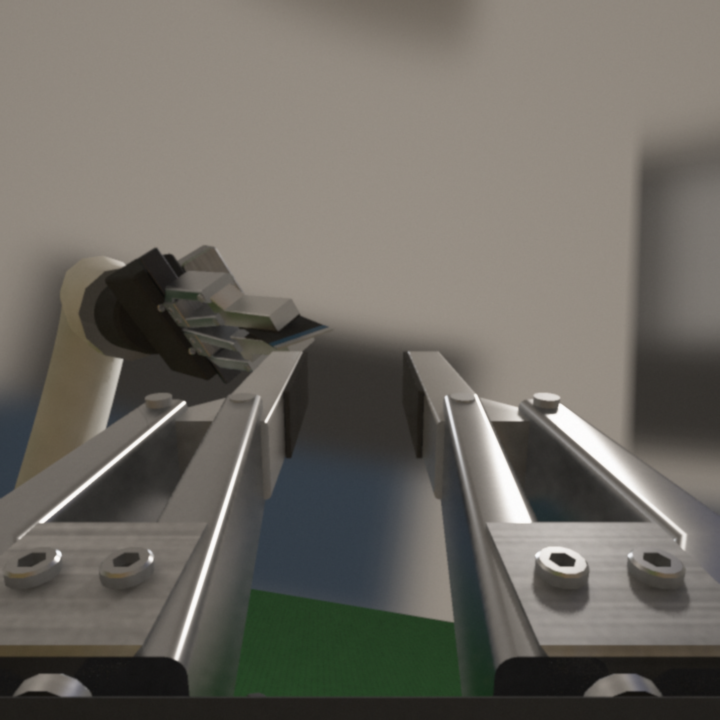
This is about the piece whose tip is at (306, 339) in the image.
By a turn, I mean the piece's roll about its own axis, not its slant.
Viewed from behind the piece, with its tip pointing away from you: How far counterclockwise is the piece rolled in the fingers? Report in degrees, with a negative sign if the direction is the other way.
+17
